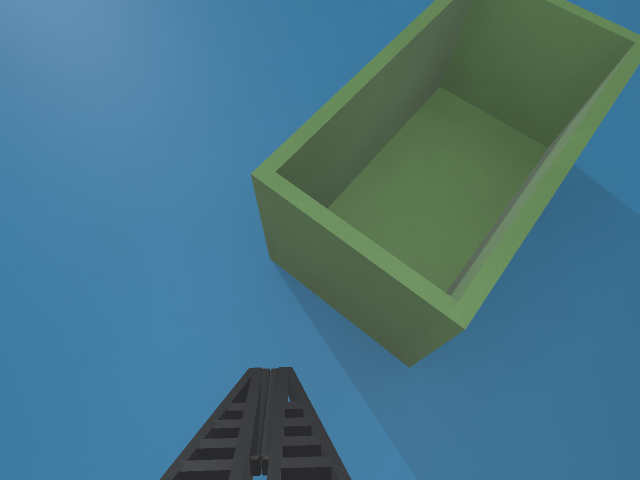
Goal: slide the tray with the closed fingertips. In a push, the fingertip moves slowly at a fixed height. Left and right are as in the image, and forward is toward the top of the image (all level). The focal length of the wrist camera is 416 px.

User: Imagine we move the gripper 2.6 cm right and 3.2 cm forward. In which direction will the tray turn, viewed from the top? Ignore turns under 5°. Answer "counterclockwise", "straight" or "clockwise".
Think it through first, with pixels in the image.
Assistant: The push goes from (271, 375) to (364, 263).
In the image, it goes mostly up.
The center of mass is at (440, 168). Projected to the push's height, it's at (435, 178).
The push's line passes through the center of mass.
Pushing up, through the center of mass, slides it with almost no turn.
Answer: straight
